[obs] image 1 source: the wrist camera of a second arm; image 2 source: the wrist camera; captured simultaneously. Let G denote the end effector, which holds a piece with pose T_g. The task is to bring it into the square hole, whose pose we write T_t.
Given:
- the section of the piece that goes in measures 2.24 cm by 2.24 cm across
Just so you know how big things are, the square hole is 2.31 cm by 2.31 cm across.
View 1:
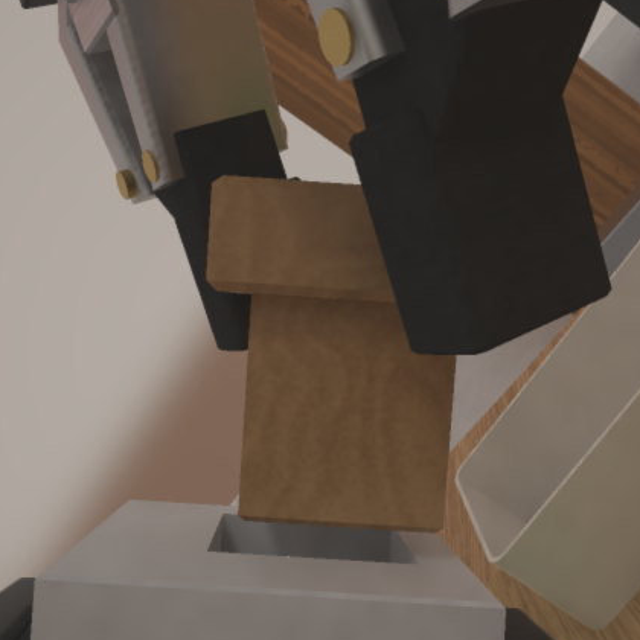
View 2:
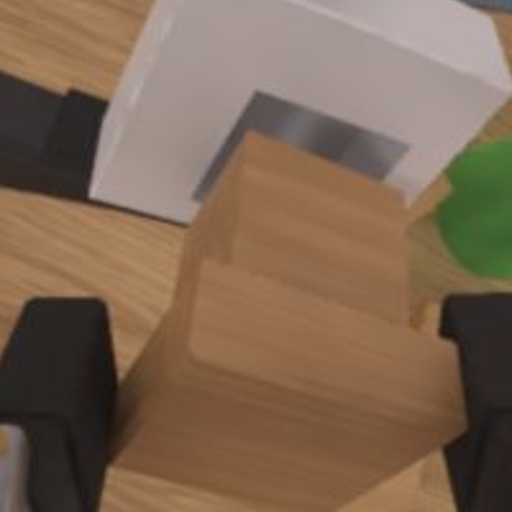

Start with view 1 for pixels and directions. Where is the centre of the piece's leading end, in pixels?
(334, 503)
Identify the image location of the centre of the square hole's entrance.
(310, 536)
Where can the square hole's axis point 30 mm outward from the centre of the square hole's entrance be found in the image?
(325, 292)
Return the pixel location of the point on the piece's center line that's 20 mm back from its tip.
(345, 340)
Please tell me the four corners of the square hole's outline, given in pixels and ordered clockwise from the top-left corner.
(223, 513), (391, 524), (419, 564), (206, 551)
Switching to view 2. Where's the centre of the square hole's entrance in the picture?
(297, 173)
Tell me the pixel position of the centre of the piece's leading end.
(290, 208)
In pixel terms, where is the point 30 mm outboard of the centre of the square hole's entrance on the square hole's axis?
(304, 364)
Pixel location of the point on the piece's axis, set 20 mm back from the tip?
(281, 329)
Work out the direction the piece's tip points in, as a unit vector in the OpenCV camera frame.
[0.07, -0.81, 0.59]
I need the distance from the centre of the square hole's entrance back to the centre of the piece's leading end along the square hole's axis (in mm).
4.2
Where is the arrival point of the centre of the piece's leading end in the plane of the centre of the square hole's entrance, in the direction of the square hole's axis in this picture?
(290, 185)
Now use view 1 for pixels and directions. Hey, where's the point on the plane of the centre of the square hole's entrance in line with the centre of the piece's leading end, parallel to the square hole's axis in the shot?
(332, 537)
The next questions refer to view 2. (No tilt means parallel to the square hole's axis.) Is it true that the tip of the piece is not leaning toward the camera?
Yes
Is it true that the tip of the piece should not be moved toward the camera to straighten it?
No
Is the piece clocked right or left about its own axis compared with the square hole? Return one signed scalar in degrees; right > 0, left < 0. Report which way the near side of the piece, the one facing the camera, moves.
0
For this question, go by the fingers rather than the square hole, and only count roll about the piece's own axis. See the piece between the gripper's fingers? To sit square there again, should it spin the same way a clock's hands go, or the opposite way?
It should spin the opposite way to a clock's hands, by 26°.
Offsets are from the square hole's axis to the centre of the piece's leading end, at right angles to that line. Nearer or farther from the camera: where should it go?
nearer
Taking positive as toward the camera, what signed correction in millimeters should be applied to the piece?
+2.5 mm
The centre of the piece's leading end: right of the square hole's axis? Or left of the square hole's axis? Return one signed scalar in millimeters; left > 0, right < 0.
1.1
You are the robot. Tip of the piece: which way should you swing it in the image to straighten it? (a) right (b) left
b
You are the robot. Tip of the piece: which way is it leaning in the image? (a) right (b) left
a
